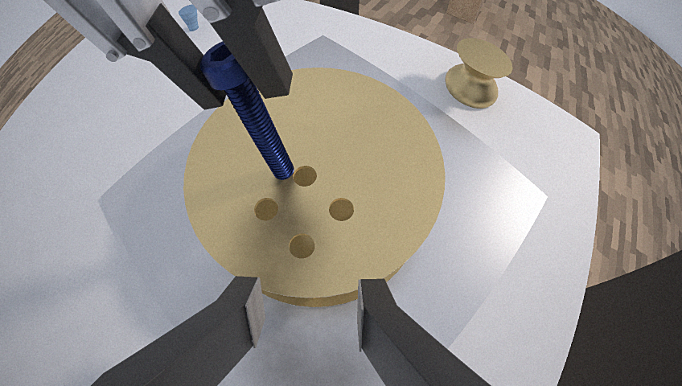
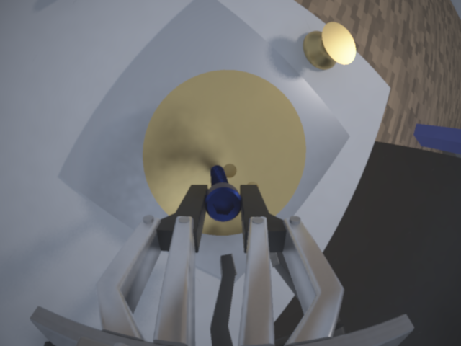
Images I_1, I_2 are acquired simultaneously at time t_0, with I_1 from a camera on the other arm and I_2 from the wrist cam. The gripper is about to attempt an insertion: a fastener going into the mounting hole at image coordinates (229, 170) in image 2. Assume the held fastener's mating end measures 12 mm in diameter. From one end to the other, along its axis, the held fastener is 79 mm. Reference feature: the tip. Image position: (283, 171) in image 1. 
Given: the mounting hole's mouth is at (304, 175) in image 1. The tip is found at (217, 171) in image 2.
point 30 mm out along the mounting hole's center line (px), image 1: (299, 143)
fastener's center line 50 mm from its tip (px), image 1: (250, 107)
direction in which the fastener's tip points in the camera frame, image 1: [0.13, 0.46, 0.88]
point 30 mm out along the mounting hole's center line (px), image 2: (239, 179)
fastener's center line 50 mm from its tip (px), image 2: (220, 188)
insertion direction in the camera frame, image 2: [-0.25, -0.22, 0.94]
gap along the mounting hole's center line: 2.5 mm
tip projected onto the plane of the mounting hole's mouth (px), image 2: (216, 170)
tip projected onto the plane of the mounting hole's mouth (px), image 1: (284, 173)
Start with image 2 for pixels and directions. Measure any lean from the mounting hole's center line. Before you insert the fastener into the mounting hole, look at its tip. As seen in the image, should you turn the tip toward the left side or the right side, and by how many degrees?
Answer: The left side, 9 degrees
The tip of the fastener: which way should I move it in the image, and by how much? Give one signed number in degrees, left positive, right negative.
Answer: 9°
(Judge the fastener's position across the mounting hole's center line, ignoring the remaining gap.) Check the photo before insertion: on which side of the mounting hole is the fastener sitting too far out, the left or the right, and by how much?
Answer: The left, 11.2 mm
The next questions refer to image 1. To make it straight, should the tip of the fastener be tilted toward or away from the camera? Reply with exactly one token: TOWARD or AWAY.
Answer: AWAY
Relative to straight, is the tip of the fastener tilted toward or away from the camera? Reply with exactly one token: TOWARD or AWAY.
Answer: TOWARD
